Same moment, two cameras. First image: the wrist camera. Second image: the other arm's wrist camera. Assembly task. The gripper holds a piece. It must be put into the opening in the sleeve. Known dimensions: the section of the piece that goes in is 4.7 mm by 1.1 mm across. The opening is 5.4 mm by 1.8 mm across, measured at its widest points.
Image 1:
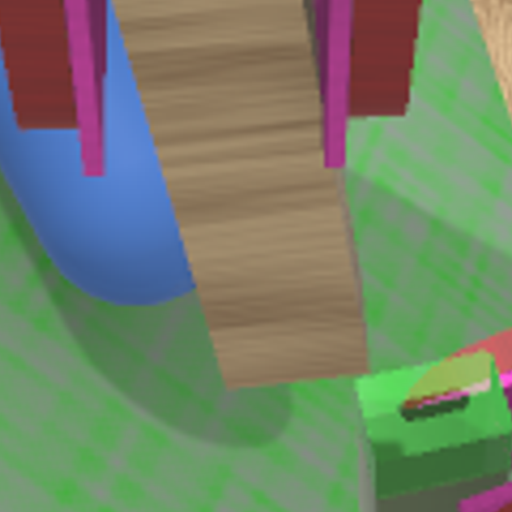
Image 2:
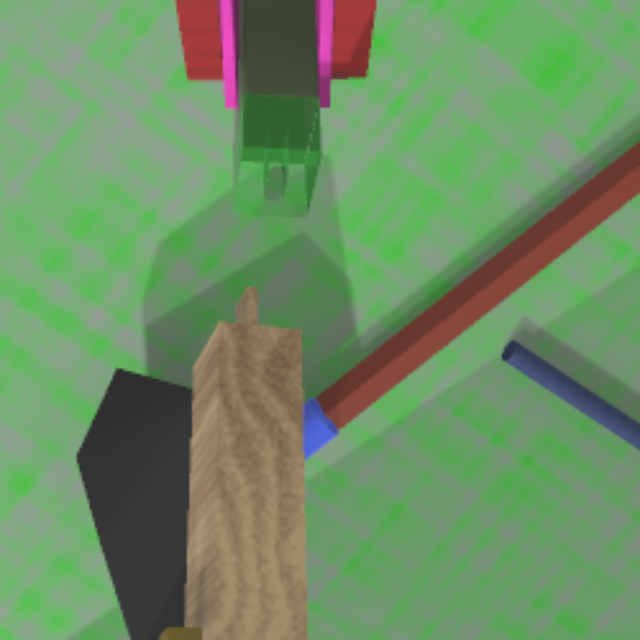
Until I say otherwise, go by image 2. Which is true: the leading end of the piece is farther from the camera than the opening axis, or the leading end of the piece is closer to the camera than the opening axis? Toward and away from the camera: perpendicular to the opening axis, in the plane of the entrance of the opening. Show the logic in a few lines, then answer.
Image 2: tip at [246, 297], opening at [276, 183]
Image 1: tip at [303, 368], opening at [434, 405]
Let g be the gap along the axis, d the offset away from image 2's camera, and s the offset to the right in image 2
s ≈ -2.7 mm
In image 2 it looks 10.2 mm out along the axis: 0.82 g + 0.57 d + 0.01 s = 10.2
In image 1 it looks -9.4 mm across the axis (right is positive): -0.93 d + 0.38 s = -9.4
Solving: g = 6.2 mm, d = 9.0 mm
Answer: farther
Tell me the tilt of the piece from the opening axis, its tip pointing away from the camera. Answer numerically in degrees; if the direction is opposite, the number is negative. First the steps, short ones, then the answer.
If it were straight, the piece would be seen about 60° from end-on
It's seen about 65° from end-on
Its rear end leans 65 - 60 = 5° farther from the camera, so its tip points closer to the camera
Answer: -5
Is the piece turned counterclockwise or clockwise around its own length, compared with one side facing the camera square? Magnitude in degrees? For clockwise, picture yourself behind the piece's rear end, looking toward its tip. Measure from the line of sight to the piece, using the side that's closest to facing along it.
clockwise, 15 degrees
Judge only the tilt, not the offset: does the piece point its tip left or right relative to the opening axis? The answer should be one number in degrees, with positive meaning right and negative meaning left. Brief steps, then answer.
Tip at [246, 297]
20 mm back along its center line: [244, 524]
If it were straight, that would be at [246, 518]
The difference has a component of 1.4 px left
At about 12.38 px/mm, that's 1.4 / 12.38 = 0.1 mm
Its rear end leans asin(0.1 / 20) = 0° that way
Answer: 0
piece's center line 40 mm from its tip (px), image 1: [222, 21]
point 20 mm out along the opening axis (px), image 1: [438, 255]
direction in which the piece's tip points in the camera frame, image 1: [0.10, 0.63, 0.77]
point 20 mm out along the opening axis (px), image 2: [279, 394]
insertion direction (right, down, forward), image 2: [-0.04, -0.74, 0.67]
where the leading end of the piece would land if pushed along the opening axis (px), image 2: [246, 238]
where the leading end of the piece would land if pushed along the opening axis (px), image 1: [306, 411]
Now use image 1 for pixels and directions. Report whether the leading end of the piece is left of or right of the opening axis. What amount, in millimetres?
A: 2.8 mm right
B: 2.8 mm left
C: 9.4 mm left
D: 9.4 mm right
C
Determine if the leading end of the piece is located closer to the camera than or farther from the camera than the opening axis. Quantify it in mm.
closer, 0.3 mm
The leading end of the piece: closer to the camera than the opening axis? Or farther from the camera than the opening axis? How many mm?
closer, 0.3 mm
